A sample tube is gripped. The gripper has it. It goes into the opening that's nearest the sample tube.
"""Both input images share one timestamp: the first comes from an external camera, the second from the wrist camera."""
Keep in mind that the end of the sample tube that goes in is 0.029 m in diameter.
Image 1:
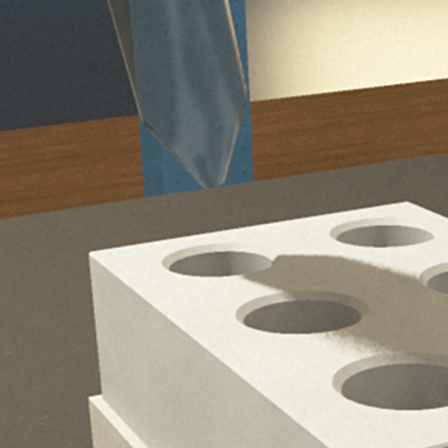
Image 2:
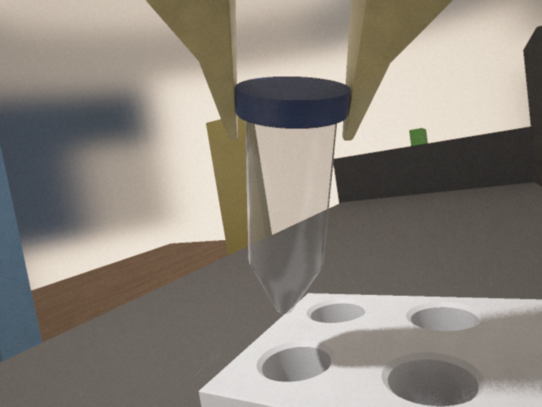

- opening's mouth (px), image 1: (220, 259)
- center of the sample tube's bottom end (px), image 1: (212, 180)
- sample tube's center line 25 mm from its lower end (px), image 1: (194, 106)
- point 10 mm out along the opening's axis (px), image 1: (218, 225)
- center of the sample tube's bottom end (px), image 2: (284, 307)
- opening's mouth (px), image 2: (295, 359)
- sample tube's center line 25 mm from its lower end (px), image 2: (286, 259)
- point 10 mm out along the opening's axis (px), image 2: (292, 336)
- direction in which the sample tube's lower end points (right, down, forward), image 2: [-0.01, 0.88, 0.48]
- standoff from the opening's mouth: 23 mm
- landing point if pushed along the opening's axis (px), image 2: (292, 359)
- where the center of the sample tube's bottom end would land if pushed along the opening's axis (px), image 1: (217, 258)
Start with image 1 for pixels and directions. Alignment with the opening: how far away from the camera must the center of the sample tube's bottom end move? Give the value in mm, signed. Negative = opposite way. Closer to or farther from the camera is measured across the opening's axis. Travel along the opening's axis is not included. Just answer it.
-1
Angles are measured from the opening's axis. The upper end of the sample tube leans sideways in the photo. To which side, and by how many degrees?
Left, 8.2°
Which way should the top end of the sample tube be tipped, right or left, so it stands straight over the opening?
It should be tipped right.
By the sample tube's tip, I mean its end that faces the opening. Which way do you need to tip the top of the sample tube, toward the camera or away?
away
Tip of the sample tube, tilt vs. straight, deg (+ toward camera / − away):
-24.6°
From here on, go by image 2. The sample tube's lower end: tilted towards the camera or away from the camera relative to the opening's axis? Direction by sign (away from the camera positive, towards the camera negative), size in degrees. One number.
24.6
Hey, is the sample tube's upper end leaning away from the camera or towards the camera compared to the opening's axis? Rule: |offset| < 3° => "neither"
towards
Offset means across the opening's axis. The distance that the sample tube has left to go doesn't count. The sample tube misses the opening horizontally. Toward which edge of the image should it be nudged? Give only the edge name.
right
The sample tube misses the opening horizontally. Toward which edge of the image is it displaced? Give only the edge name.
left
